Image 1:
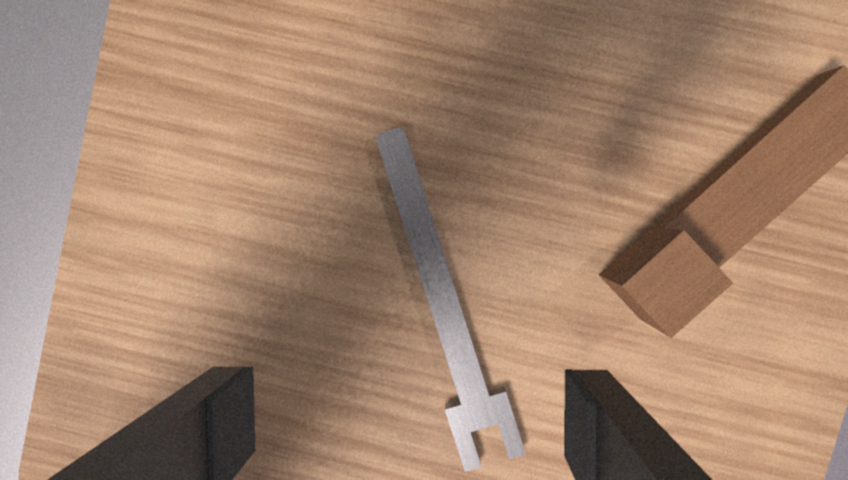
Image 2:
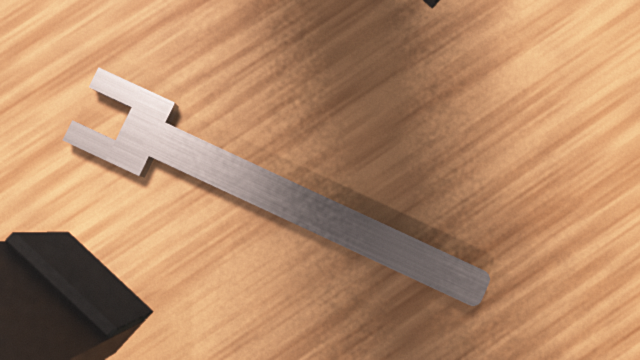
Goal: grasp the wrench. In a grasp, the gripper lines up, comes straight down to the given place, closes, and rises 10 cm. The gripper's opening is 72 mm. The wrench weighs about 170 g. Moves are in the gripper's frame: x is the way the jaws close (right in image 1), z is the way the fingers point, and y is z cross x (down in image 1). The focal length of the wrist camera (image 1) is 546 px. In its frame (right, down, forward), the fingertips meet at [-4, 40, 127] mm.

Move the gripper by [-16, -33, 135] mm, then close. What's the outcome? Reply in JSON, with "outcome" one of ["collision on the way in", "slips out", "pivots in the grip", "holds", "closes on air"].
{"outcome": "holds"}

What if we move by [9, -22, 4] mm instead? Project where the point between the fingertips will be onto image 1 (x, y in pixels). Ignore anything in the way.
[444, 314]

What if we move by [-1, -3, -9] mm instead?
[398, 411]

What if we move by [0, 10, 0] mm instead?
[407, 453]

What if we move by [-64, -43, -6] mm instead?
[117, 229]
